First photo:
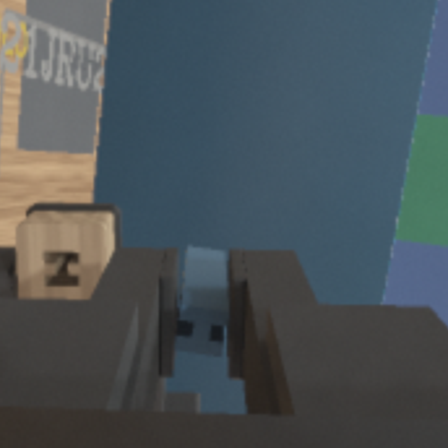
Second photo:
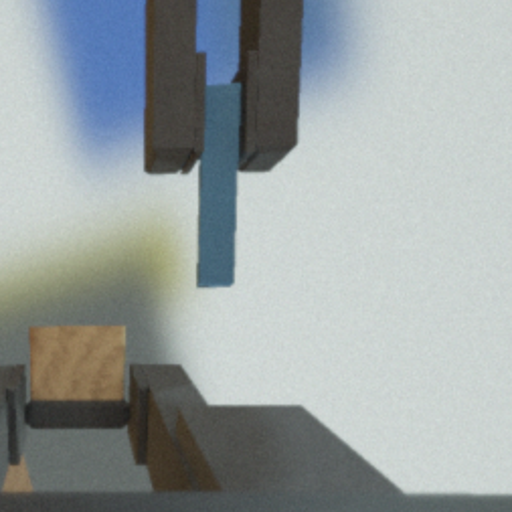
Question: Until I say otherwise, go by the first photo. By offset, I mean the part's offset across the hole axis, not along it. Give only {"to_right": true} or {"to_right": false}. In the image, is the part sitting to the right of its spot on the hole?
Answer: {"to_right": true}
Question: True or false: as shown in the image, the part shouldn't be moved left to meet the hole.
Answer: False
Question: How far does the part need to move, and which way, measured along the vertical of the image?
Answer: 4.1 mm toward the bottom
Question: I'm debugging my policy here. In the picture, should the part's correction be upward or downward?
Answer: Downward
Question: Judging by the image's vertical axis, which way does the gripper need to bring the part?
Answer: Down
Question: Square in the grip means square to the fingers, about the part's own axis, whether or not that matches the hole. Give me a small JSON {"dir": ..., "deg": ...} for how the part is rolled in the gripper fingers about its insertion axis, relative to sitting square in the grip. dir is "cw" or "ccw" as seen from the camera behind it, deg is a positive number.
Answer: {"dir": "cw", "deg": 8}
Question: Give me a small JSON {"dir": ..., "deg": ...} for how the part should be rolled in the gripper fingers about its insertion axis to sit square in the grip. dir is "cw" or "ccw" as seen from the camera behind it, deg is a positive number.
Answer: {"dir": "ccw", "deg": 8}
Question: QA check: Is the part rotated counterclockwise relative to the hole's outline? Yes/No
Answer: No
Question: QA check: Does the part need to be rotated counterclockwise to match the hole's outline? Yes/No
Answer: Yes
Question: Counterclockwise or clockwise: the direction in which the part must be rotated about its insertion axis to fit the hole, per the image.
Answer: counterclockwise
